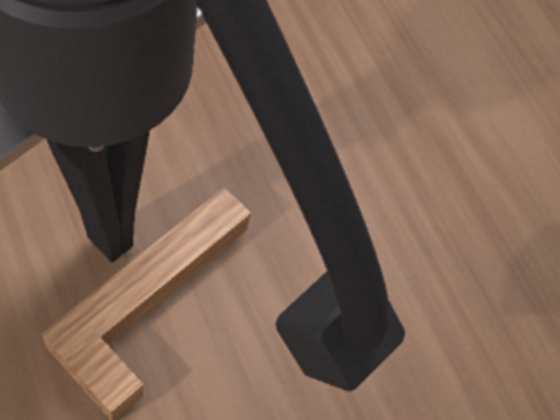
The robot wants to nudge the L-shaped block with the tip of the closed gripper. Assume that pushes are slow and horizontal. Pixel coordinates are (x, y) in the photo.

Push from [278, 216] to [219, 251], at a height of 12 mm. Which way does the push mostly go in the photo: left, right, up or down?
left

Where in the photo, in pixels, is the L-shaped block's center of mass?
[141, 299]

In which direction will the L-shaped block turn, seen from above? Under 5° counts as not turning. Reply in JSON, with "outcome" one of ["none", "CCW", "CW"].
{"outcome": "none"}
